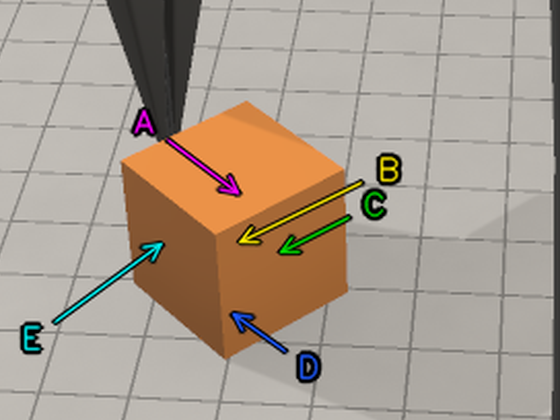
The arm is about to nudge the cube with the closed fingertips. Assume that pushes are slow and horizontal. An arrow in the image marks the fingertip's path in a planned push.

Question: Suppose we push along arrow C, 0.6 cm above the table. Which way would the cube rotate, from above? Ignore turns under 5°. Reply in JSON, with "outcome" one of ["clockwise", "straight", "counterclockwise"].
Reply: {"outcome": "straight"}
